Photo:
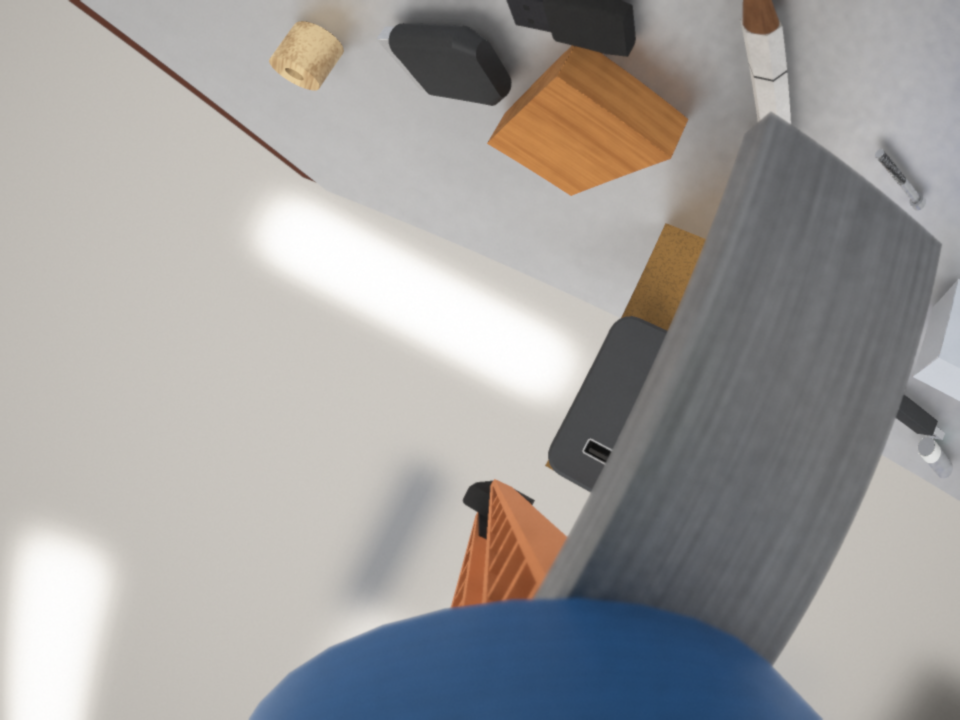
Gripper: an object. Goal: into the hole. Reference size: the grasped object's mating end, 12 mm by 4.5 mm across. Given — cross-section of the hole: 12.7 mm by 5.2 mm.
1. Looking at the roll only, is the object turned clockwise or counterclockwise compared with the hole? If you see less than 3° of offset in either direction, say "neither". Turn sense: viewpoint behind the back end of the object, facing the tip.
neither

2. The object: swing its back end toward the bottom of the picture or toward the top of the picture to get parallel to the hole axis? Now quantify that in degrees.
up, 1°

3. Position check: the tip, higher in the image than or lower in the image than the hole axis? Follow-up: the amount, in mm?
lower, 16 mm

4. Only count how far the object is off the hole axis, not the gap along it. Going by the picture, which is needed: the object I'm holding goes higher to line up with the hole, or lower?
higher

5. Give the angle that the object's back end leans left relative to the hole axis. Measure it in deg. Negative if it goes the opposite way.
0

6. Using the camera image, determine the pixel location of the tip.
[518, 497]

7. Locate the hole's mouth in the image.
[600, 453]

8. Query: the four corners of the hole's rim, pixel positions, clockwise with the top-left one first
[589, 439], [618, 454], [612, 467], [583, 451]

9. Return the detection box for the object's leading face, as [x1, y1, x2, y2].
[501, 484, 535, 511]

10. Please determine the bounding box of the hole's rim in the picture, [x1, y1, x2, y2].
[583, 439, 618, 467]

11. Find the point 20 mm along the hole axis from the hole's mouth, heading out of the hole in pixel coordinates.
[592, 452]

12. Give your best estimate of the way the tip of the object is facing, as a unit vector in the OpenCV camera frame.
[0.36, 0.18, 0.91]

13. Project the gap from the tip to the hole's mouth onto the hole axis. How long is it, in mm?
Hard to tell when looking along the axis: roughly 8 to 30 mm. A side view would help.

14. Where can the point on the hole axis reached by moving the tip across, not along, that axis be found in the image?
[594, 452]

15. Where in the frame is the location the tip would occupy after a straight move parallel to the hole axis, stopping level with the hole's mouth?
[531, 495]

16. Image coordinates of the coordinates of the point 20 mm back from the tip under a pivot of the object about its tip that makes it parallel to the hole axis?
[500, 501]
